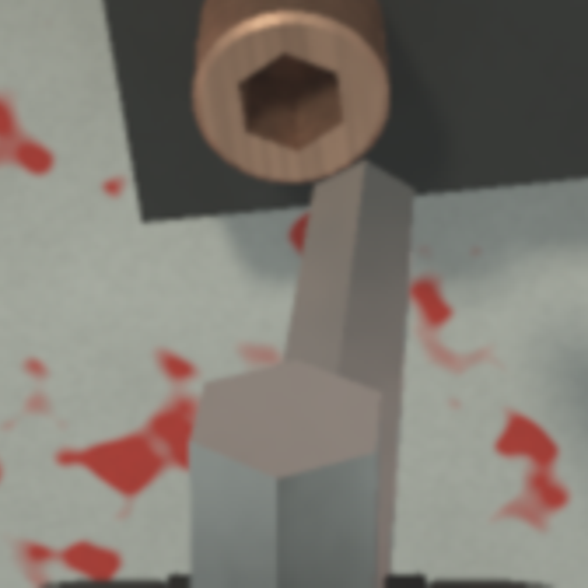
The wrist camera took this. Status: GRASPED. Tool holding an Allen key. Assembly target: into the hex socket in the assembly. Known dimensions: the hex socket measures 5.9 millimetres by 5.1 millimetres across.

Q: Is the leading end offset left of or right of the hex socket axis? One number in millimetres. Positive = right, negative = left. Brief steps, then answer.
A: Leading end at (364, 210), hex socket at (291, 102)
Gap along the axis ≈ 7.8 mm
Pushed straight in, it lands at (360, 121)
Its miss has a component of 68.5 px right
Scale that way ≈ 19.58 px/mm
Offset = 68.5 / 19.58 = 3.5 mm
=> 3.5

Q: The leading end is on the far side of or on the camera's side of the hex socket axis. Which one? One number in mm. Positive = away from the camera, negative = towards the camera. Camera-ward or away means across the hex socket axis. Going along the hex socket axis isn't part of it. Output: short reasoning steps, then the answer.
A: Leading end at (364, 210), hex socket at (291, 102)
Gap along the axis ≈ 7.8 mm
Pushed straight in, it lands at (360, 121)
Its miss has a component of 19.8 px away from the camera
Scale that way ≈ 16.94 px/mm
Offset = 19.8 / 16.94 = 1.2 mm
=> 1.2

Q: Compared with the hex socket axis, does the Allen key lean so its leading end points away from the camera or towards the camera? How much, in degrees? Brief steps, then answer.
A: Leading end at (364, 210)
20 mm back along its center line: (334, 456)
If it were straight, that would be at (380, 522)
The difference has a component of 60.9 px towards the camera
At about 21.27 px/mm, that's 60.9 / 21.27 = 2.9 mm
Its back end leans asin(2.9 / 20) = 8° that way, so its leading end points away from the camera
=> 8° away

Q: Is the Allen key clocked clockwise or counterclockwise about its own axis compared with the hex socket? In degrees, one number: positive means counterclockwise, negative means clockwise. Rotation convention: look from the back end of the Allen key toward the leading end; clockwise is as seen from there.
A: -7

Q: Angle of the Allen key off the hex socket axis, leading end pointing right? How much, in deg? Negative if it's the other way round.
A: 5

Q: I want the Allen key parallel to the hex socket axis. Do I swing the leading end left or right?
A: Left
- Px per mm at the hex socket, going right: 19.6
